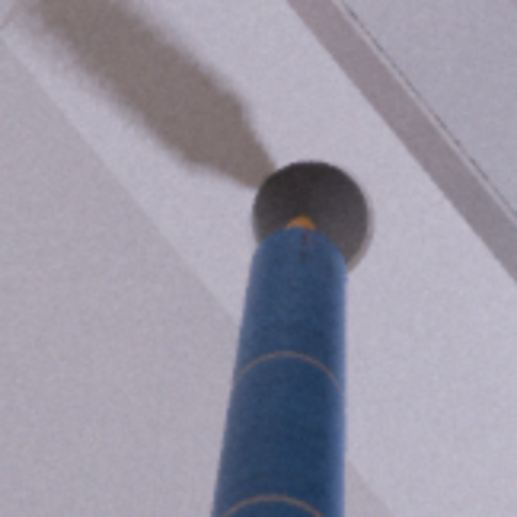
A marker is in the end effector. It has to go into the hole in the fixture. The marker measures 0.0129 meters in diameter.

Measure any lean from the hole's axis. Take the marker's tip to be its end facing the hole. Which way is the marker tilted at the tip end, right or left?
Right
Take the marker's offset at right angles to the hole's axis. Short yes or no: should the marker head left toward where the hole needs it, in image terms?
No
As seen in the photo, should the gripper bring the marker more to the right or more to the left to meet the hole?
It should bring it more to the right.
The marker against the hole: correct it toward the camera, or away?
away
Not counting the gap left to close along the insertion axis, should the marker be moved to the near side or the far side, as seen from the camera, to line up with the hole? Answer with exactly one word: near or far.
far
